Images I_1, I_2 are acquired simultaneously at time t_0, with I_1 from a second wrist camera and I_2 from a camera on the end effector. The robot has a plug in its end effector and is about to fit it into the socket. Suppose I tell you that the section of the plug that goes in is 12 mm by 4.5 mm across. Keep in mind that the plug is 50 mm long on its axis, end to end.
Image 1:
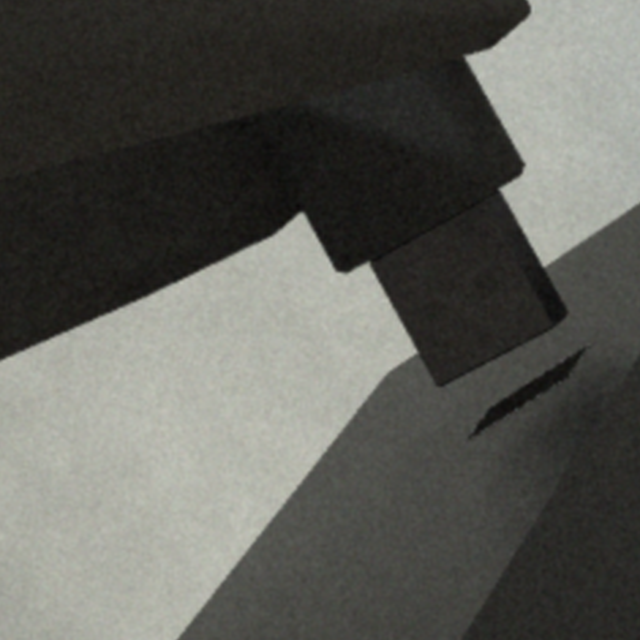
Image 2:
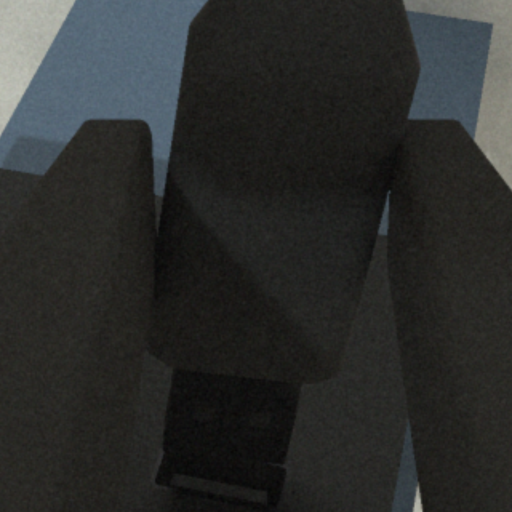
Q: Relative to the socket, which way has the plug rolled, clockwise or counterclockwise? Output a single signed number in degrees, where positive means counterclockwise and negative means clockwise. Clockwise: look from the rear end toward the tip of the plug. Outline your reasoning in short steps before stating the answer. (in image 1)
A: Across its tip, its midline runs from (446, 381) to (562, 321)
Matched to the socket, that would run from (453, 376) to (556, 326)
So it's rolled about 12° counterclockwise
=> 12
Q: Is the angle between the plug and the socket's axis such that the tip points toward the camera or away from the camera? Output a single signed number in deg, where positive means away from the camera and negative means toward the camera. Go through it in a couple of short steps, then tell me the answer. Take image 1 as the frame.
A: If it were straight, the plug would be seen about 79° from end-on
It's seen about 85° from end-on
Its rear end leans 85 - 79 = 6° away from the camera, so its tip points toward the camera
=> -6
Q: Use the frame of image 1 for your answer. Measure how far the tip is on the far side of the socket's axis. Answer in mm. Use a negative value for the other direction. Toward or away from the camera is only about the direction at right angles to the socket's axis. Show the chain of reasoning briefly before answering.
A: Image 1: tip at (504, 351), socket at (527, 393)
Image 2: tip at (223, 443), socket at (221, 476)
Let g be the gap along the axis, d the offset away from image 1's camera, and s the offset to the right in image 1
s ≈ 0.7 mm
In image 1 it looks 3.8 mm out along the axis: 0.98 g + 0.2 d = 3.8
In image 2 it looks 3.1 mm out along the axis: 0.57 g + 0.74 d + 0.36 s = 3.1
Solving: g = 3.7 mm, d = 1.0 mm
=> 1.0
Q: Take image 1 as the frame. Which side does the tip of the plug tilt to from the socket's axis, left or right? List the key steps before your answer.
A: Tip at (504, 351)
20 mm back along its center line: (386, 140)
If it were straight, that would be at (347, 169)
The difference has a component of 48.5 px right
At about 12.09 px/mm, that's 48.5 / 12.09 = 4.0 mm
Its rear end leans asin(4.0 / 20) = 12° that way, so its tip points left
=> left
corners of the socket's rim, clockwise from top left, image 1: (489, 408), (589, 344), (567, 377), (466, 441)
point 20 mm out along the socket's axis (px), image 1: (370, 210)
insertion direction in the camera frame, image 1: [0.65, 0.76, 0.03]
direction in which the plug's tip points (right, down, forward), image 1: [0.49, 0.87, -0.08]
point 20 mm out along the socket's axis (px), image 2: (222, 345)
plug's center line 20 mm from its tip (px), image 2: (256, 283)
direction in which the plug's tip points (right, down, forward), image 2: [-0.17, 0.82, 0.55]
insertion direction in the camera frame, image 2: [-0.03, 0.72, 0.69]
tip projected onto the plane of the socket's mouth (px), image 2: (223, 465)
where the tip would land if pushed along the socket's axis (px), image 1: (532, 385)
